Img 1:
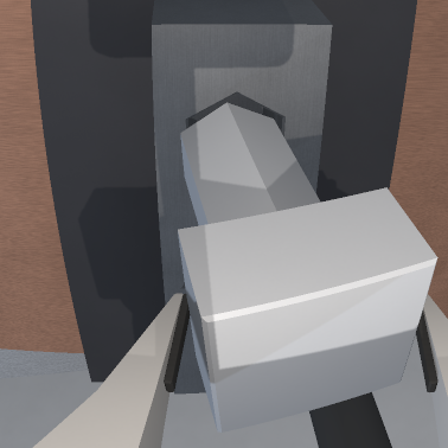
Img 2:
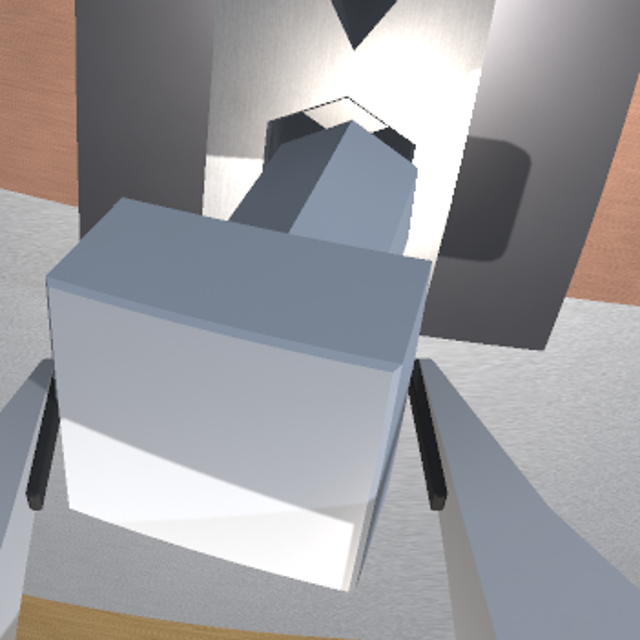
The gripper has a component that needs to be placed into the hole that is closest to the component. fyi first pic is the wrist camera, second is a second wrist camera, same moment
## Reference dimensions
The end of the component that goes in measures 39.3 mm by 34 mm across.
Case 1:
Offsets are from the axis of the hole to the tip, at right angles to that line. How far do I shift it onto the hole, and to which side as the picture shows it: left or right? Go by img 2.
3.4 mm to the left
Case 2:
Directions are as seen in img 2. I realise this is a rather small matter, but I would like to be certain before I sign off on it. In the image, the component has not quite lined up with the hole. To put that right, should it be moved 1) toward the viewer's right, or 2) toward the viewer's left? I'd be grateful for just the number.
2
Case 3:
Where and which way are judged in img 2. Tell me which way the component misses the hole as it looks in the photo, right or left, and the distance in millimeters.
Right, 3.4 millimeters
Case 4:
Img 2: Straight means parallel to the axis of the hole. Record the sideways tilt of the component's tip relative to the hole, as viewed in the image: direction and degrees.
Right, 8°
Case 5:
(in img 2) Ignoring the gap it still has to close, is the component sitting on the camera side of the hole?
No
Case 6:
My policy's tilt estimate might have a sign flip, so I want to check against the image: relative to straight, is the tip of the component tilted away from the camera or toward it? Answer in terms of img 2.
The tip is tilted away from the camera.
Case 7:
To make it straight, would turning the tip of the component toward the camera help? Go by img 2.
Yes
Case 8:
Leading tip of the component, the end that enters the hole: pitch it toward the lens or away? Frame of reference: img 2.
Toward the lens
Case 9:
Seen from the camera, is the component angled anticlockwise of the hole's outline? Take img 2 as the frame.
Yes
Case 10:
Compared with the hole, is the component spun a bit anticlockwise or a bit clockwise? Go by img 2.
anticlockwise
